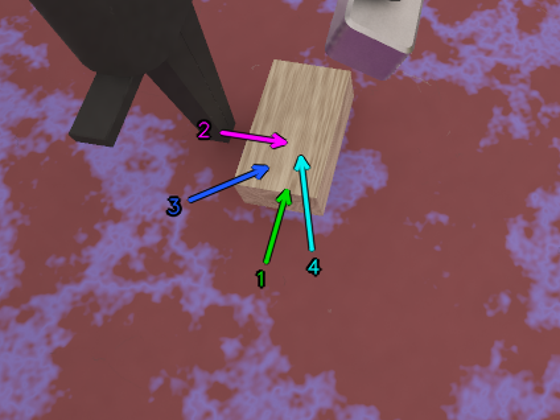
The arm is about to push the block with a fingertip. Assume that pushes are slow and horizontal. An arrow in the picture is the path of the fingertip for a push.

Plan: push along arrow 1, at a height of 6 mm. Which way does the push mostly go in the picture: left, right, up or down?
up

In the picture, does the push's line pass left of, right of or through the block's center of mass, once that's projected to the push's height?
Through it

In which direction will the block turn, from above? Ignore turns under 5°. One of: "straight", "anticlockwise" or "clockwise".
straight
